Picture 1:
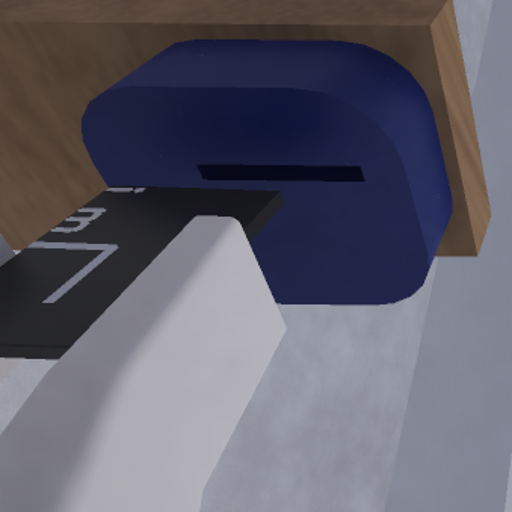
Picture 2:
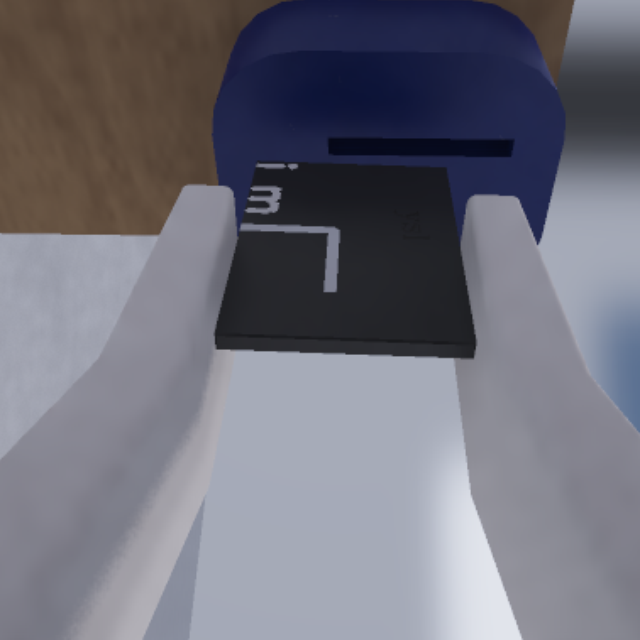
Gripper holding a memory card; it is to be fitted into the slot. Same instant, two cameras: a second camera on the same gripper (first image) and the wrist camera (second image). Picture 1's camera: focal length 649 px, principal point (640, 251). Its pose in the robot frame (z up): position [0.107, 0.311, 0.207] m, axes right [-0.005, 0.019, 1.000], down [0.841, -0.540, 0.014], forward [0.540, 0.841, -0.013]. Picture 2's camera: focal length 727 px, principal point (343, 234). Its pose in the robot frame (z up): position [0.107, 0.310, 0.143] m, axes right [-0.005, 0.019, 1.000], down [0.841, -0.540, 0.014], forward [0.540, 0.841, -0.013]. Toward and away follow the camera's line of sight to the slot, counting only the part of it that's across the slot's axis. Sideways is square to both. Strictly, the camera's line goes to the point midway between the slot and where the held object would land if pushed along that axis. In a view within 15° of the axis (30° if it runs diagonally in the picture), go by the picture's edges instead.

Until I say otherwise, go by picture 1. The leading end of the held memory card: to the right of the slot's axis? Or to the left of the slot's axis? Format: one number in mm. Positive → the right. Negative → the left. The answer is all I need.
-6.2
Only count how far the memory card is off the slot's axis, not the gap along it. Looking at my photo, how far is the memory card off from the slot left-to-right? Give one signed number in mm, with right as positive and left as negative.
-6.2 mm
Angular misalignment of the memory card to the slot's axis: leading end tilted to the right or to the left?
right
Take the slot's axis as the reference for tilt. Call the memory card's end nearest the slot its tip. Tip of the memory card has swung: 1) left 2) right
2
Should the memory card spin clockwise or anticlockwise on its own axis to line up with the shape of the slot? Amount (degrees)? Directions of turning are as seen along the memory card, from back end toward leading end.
anticlockwise, 1°
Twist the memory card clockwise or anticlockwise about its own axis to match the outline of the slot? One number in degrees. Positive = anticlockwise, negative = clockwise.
1
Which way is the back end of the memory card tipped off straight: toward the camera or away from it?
The back end is tipped toward the camera.
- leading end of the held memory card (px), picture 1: (199, 193)
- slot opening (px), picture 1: (280, 173)
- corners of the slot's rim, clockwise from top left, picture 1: (195, 164), (360, 166), (365, 181), (203, 179)
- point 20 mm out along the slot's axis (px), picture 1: (210, 260)
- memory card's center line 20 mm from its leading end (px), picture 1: (101, 280)
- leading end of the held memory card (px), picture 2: (351, 170)
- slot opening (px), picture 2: (420, 147)
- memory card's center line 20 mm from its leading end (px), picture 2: (347, 267)
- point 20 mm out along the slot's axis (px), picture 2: (431, 244)
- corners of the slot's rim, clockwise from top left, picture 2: (327, 137), (514, 139), (511, 157), (328, 154)
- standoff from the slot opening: 5.7 mm
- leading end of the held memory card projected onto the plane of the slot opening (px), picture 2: (351, 145)
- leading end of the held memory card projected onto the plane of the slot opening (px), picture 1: (220, 171)
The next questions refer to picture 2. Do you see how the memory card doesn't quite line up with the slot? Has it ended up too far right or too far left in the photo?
It's ended up too far left.
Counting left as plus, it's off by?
9.1 mm
